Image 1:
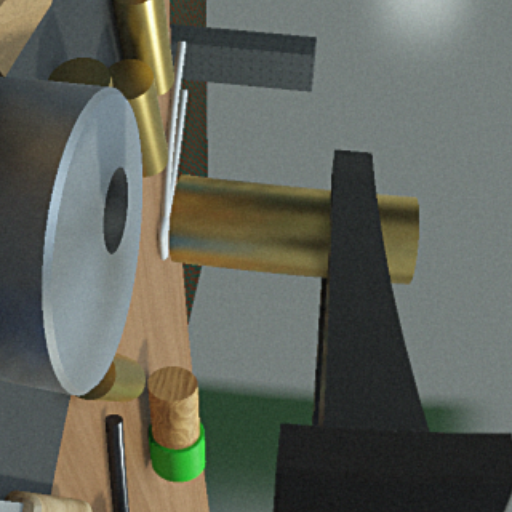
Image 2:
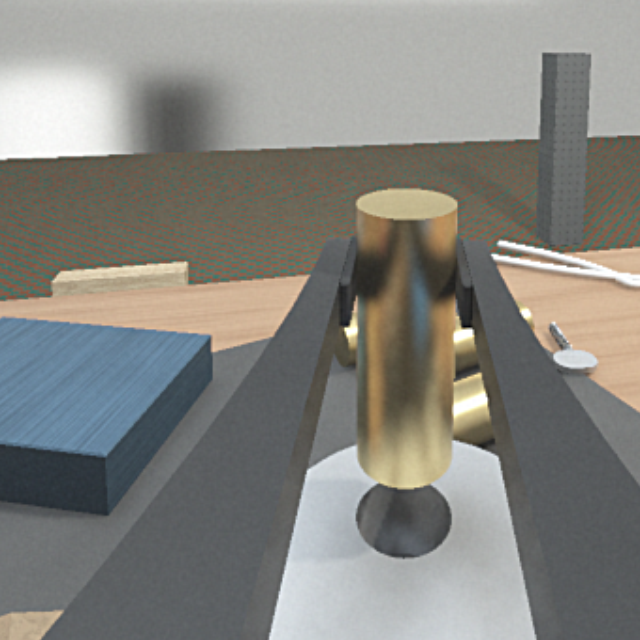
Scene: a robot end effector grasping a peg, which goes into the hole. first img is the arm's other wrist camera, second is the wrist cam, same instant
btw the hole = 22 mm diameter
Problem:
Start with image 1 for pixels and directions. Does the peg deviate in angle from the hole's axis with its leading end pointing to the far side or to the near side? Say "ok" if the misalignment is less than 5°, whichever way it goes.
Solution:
ok
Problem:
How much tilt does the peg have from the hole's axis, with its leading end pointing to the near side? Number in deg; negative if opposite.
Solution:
0
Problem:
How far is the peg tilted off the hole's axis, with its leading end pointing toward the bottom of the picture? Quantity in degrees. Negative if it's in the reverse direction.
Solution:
0
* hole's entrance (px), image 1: [116, 210]
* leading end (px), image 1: [178, 218]
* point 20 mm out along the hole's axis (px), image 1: [194, 220]
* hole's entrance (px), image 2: [403, 514]
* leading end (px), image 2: [404, 450]
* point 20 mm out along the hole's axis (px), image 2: [404, 433]
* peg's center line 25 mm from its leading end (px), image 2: [405, 345]
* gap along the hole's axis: 16 mm
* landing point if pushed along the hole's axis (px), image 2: [403, 514]
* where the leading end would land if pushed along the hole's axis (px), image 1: [116, 210]
